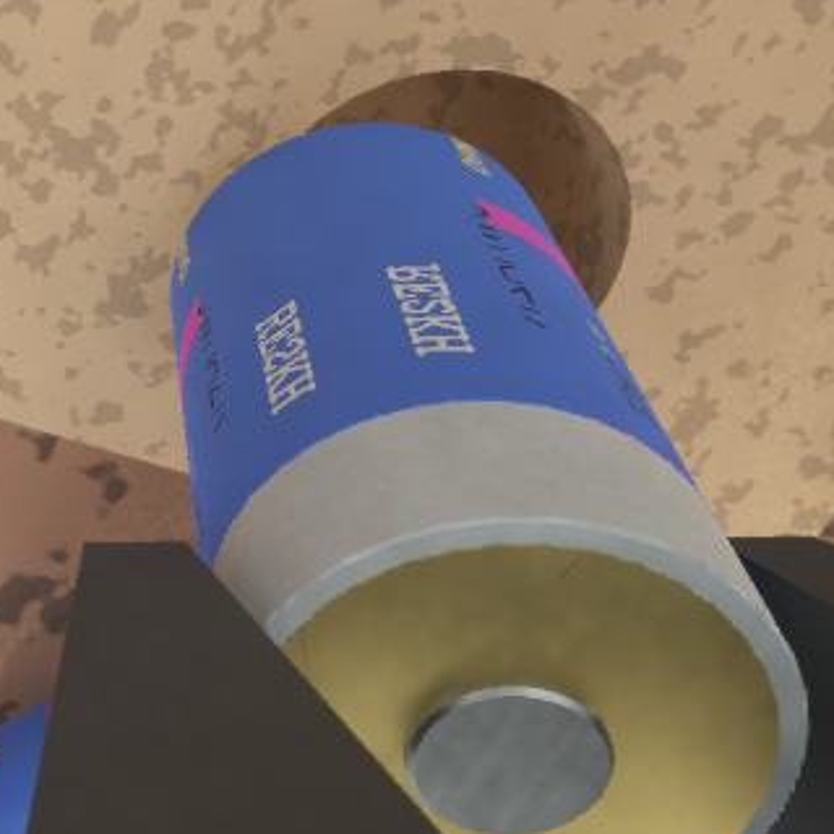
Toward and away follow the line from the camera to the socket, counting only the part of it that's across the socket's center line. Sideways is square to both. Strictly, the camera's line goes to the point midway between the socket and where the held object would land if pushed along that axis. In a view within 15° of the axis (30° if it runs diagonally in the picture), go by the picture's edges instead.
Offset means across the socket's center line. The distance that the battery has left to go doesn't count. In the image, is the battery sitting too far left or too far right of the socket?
Left
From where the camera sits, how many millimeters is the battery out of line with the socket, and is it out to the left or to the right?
5.9 mm, to the left
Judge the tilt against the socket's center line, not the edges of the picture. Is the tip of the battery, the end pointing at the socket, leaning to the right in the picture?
Yes
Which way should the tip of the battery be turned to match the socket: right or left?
Left
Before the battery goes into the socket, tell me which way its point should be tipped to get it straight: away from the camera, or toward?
Toward
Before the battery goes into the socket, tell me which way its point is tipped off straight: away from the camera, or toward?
Away
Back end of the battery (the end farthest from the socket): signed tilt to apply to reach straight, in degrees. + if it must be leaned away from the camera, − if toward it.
5°
